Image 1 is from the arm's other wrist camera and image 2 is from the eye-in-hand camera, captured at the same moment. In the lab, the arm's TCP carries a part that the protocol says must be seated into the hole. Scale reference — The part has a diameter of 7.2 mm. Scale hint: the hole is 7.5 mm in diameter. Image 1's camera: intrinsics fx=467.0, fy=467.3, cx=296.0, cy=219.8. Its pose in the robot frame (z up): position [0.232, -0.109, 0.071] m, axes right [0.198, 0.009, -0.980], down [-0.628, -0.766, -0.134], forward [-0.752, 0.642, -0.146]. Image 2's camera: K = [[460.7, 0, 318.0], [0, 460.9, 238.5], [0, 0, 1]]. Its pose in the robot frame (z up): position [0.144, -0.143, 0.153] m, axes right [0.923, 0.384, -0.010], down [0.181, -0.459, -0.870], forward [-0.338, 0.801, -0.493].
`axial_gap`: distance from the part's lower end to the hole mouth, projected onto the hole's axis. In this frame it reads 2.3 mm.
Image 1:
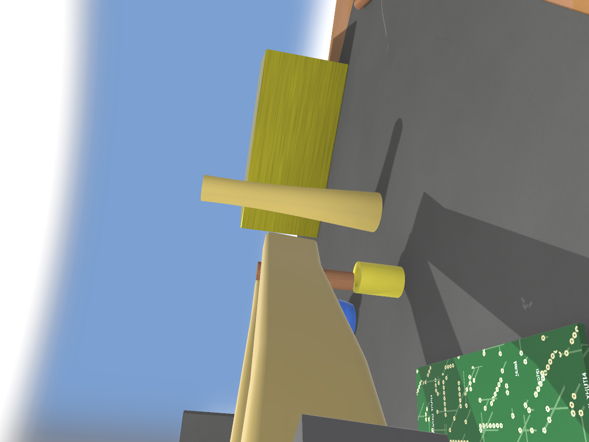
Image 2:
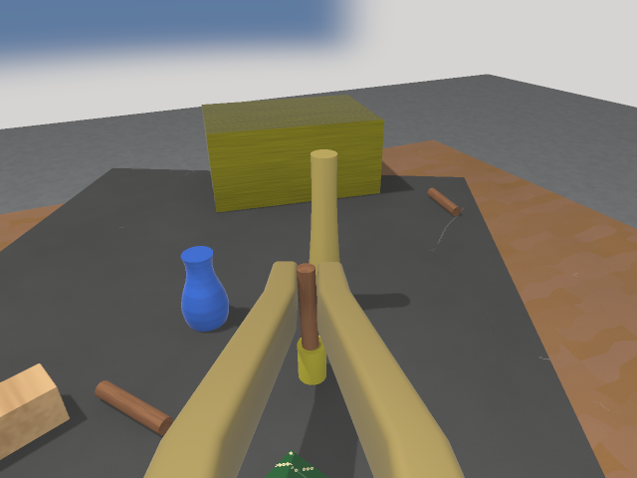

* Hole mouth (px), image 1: (356, 277)
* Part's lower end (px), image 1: (351, 281)
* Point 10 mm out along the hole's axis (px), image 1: (332, 274)
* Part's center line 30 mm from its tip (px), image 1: (276, 272)
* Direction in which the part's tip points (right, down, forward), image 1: [0.99, 0.12, 0.11]
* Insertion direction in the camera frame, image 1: [0.98, 0.13, 0.15]
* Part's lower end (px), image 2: (310, 344)
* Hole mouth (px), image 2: (311, 344)
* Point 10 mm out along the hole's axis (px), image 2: (311, 325)
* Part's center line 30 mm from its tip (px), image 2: (306, 284)
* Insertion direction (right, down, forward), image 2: [0.01, 0.87, 0.49]
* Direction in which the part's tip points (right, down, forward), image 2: [0.04, 0.88, 0.47]
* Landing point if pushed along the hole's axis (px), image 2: (310, 348)
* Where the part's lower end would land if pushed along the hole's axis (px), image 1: (357, 282)
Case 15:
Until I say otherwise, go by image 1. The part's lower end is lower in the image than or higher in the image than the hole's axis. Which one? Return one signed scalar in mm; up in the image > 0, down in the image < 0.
-2.0
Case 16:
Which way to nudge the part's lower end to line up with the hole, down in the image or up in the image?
Up
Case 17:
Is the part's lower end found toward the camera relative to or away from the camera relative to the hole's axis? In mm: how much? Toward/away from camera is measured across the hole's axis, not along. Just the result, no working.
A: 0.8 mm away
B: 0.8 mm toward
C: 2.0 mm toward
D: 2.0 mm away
C
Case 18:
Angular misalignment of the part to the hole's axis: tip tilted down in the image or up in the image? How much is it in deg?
0°
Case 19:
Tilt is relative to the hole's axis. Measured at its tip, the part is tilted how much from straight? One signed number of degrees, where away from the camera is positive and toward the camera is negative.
-2°
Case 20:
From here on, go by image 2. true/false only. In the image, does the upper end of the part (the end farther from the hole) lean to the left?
true
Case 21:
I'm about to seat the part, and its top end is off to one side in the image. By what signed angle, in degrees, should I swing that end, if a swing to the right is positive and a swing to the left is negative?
2°
